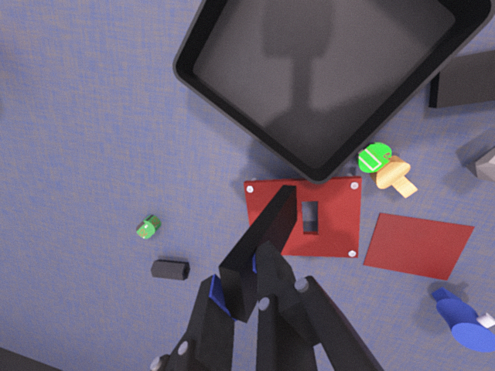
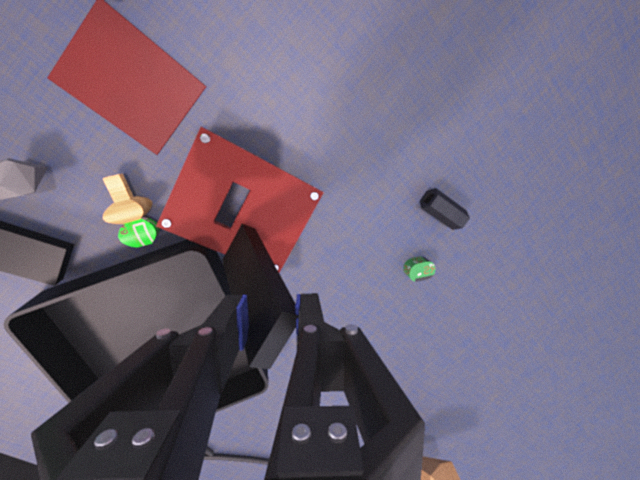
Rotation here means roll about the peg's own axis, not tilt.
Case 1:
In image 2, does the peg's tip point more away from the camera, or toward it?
Away
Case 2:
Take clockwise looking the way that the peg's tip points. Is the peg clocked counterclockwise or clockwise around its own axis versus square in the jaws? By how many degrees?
Clockwise, 33.6 deg
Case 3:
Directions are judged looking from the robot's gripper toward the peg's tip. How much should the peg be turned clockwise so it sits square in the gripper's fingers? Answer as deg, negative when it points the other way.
-33.6
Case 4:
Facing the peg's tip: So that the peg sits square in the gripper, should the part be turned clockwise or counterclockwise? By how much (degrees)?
Clockwise, 33.6 deg
